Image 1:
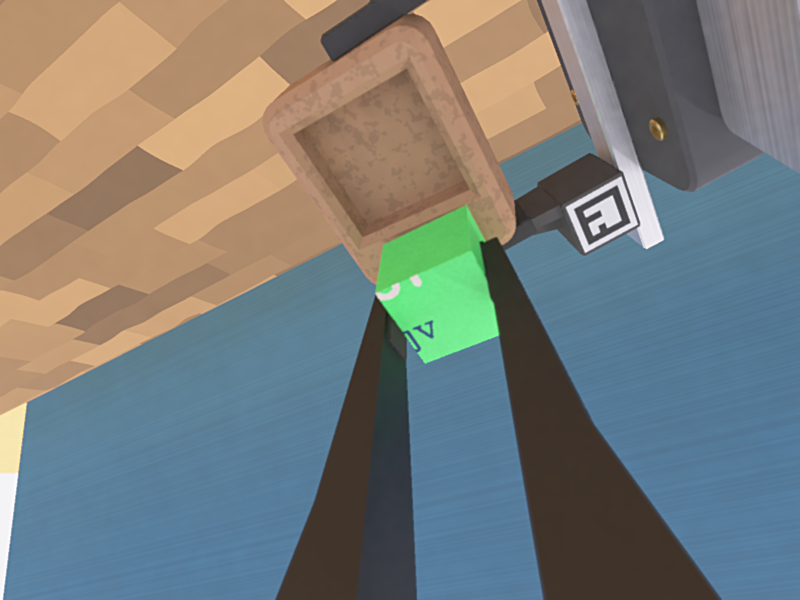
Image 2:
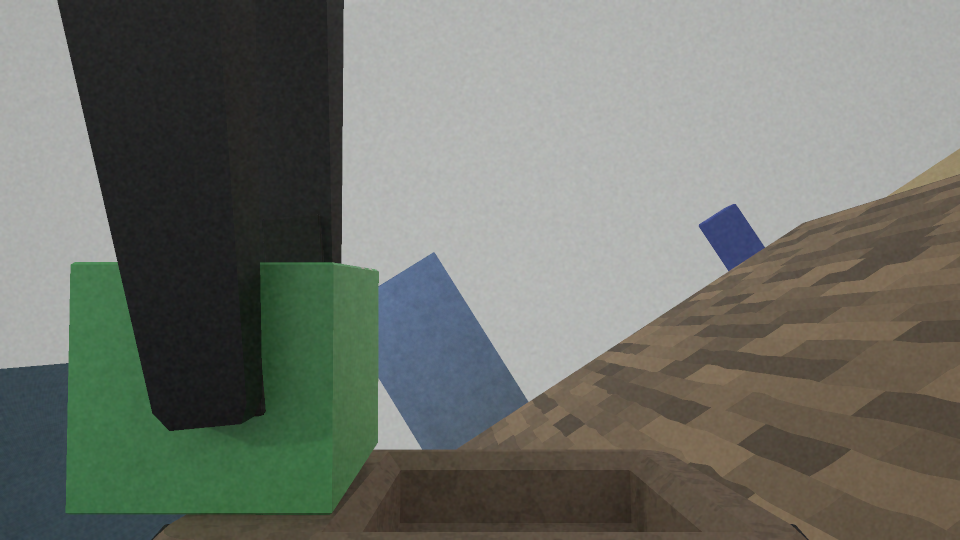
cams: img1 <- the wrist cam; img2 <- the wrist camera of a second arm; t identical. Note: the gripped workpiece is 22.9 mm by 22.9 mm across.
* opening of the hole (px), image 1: (381, 165)
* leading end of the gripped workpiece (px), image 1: (444, 260)
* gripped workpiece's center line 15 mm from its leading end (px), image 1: (445, 294)
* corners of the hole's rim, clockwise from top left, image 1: (290, 137), (405, 70), (469, 193), (361, 241)
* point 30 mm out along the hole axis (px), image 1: (354, 232)
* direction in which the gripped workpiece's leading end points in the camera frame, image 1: [0.06, -0.58, 0.81]
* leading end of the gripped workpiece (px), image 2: (250, 473)
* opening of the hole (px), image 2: (523, 481)
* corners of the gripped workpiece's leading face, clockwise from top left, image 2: (65, 515), (194, 444), (377, 444), (331, 515)
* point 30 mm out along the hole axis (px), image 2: (521, 209)
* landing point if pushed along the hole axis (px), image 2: (249, 485)
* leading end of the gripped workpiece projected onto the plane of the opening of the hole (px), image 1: (445, 258)
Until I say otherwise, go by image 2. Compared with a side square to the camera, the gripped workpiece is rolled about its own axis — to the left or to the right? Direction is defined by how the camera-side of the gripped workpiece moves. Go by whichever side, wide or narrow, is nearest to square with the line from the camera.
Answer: left
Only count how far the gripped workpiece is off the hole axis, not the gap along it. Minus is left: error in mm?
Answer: -28.8 mm
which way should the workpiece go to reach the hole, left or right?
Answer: right
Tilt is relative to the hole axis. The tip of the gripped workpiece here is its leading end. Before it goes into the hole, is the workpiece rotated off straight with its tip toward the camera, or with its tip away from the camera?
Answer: It's rotated with its tip away from the camera.
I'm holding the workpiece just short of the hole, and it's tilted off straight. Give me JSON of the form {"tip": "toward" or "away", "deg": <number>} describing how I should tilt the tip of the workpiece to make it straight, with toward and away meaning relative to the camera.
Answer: {"tip": "toward", "deg": 5}
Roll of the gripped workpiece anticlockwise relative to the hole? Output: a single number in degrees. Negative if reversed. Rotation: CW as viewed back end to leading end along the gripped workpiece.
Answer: 0
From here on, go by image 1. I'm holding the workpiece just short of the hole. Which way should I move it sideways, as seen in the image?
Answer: Left.
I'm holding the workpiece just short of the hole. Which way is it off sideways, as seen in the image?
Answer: Right.
